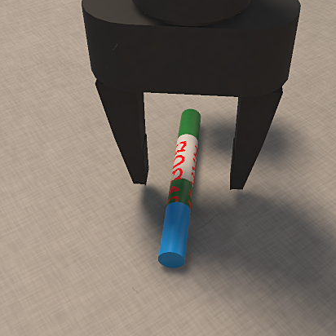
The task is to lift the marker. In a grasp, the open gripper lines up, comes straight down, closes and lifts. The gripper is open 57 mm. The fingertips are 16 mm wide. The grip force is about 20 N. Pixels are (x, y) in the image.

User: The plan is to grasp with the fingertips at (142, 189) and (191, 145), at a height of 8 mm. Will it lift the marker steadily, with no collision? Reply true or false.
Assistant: false
